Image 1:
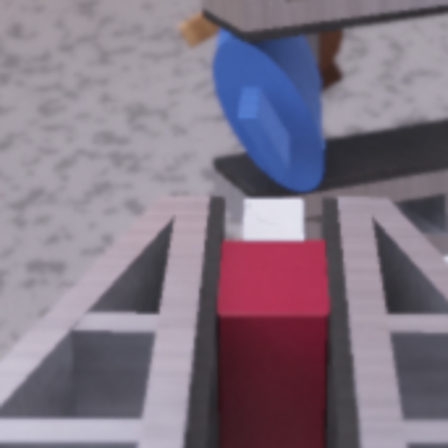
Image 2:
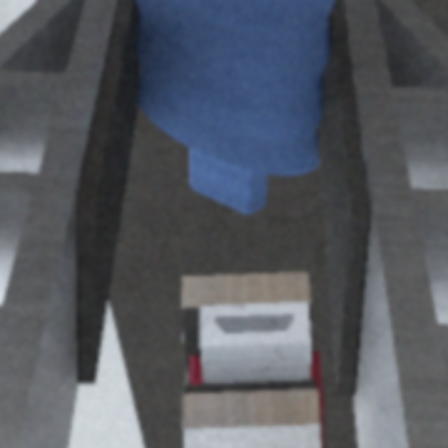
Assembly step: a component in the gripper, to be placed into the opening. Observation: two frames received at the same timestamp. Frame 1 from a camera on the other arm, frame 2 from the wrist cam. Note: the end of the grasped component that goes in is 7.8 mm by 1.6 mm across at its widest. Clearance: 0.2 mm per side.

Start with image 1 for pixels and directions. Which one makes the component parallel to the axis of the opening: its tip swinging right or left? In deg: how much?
1 degree right
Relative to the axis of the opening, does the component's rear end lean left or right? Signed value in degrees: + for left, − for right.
-1
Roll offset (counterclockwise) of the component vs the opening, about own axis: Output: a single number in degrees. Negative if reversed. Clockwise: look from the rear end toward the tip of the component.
-31
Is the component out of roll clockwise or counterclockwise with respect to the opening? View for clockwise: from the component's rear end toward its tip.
Clockwise
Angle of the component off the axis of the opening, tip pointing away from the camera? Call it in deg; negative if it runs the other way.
-3
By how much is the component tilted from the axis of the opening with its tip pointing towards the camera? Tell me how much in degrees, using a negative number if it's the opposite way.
+3
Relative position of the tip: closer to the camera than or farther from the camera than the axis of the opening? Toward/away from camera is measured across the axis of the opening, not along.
Closer
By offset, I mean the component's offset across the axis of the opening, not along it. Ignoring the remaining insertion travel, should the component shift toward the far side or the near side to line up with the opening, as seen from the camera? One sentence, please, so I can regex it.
It should shift toward the far side.
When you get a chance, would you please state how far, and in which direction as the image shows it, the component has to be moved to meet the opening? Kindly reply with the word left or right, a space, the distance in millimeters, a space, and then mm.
right 1 mm
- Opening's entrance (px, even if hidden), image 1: [273, 259]
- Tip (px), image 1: [266, 147]
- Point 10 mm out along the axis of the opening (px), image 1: [273, 212]
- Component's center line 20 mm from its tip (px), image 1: [270, 91]
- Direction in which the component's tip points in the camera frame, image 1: [-0.02, 0.35, -0.94]
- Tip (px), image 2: [223, 195]
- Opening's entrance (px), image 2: [254, 323]
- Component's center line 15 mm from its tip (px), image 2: [227, 88]
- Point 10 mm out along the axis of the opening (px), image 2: [252, 265]
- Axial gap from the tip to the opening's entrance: 20 mm
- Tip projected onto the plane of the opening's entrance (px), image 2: [230, 318]
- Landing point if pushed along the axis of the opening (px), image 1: [264, 232]
